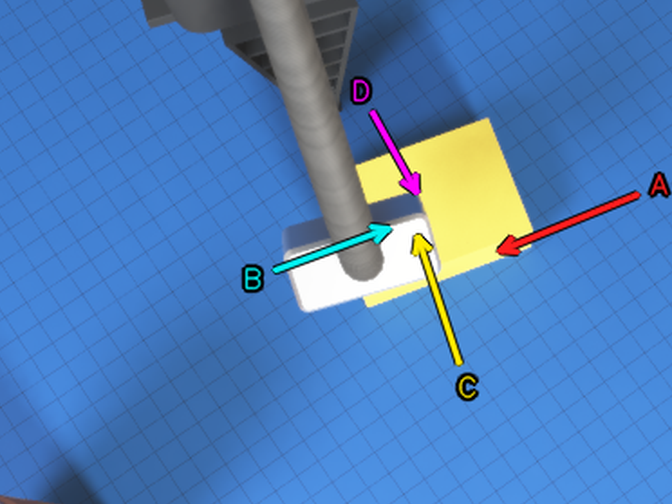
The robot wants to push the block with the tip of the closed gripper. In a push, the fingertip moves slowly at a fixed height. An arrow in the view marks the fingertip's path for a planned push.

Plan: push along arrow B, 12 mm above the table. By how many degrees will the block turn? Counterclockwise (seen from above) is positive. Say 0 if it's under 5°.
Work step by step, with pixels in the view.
The push goes from (275, 270) to (387, 228).
In the view, it goes mostly right.
The center of mass is at (427, 213).
The push's line passes through the center of mass.
Pushing right, through the center of mass, slides it with almost no turn.
Answer: 0
